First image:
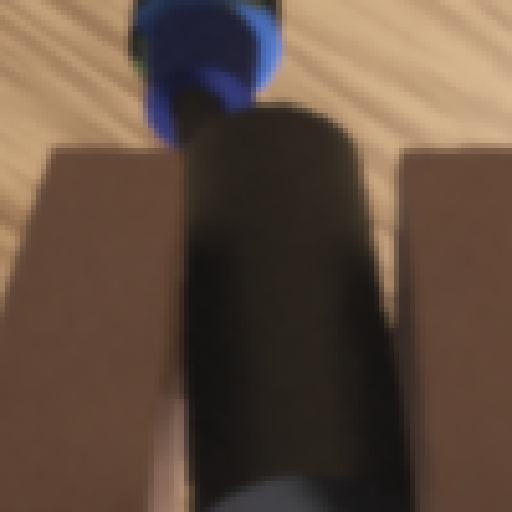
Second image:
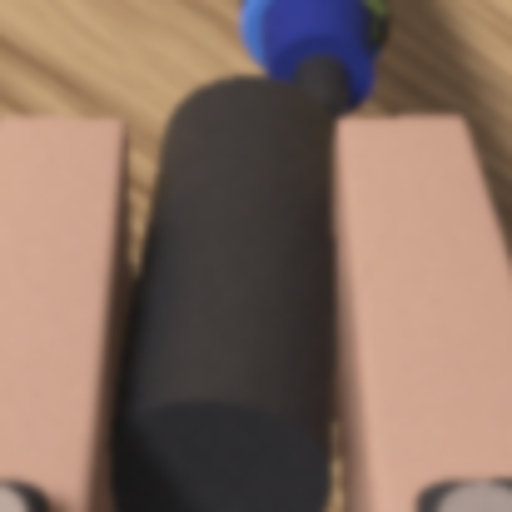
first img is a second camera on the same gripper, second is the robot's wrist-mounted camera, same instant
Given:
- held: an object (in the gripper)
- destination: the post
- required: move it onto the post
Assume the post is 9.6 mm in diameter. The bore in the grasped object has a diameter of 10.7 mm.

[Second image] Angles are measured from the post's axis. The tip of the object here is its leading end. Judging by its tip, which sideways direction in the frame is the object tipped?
Right

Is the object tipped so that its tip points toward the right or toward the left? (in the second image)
Its tip points toward the right.

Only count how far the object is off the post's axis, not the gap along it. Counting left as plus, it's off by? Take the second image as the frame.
6 mm

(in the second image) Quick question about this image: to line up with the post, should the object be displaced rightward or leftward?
It should be displaced rightward.

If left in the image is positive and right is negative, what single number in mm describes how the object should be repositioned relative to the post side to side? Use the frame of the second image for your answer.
-6 mm
